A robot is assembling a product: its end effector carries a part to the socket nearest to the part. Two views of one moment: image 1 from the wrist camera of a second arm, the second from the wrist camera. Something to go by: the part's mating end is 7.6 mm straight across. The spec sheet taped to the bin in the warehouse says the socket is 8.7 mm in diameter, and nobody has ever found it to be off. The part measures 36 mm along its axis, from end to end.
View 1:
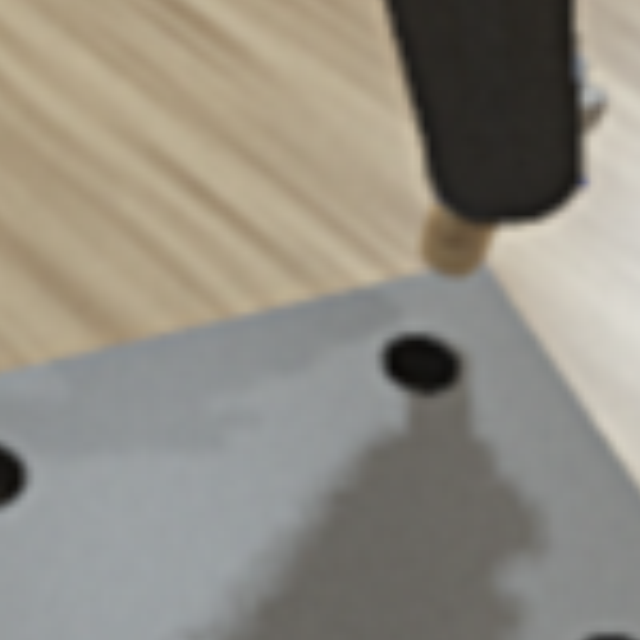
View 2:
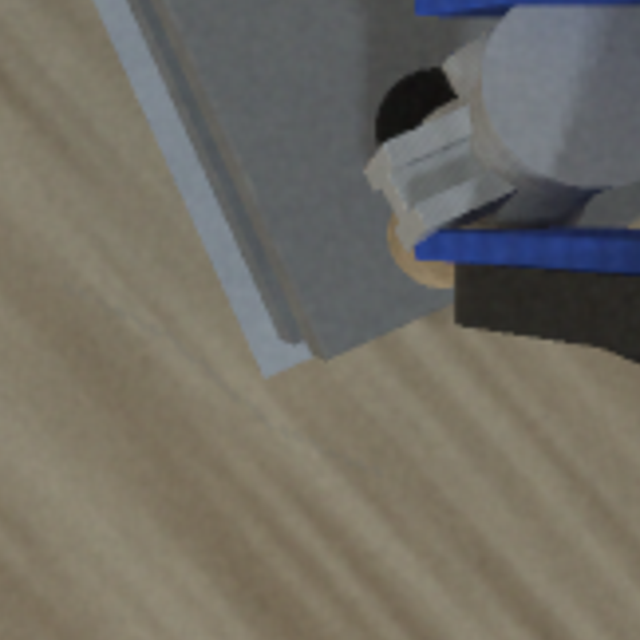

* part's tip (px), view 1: (451, 249)
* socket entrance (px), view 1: (420, 363)
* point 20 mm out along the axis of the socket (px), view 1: (454, 233)
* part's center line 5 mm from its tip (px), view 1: (460, 226)
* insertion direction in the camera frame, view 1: [-0.17, 0.73, 0.67]
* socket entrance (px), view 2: (435, 128)
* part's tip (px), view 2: (438, 237)
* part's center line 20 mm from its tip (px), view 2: (513, 161)
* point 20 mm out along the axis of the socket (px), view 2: (506, 120)
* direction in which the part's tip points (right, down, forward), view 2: [0.00, 0.26, 0.97]
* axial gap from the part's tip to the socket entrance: 9.9 mm
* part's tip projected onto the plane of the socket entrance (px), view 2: (408, 234)
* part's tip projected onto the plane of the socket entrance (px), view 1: (435, 311)

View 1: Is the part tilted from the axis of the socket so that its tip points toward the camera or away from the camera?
away

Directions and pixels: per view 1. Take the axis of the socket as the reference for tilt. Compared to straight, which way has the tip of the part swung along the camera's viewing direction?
Away from the camera

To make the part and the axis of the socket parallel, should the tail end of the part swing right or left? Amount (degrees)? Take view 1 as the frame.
left, 3 degrees

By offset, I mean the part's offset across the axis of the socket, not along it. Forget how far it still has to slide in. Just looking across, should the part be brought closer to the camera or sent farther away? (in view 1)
closer

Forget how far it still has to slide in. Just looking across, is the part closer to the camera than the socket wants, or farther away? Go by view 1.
farther away

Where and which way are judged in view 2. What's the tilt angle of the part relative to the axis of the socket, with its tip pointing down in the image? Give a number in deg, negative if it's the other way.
16

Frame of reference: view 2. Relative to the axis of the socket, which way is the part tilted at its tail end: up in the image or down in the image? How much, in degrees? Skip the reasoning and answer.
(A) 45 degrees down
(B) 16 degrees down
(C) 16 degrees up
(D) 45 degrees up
C
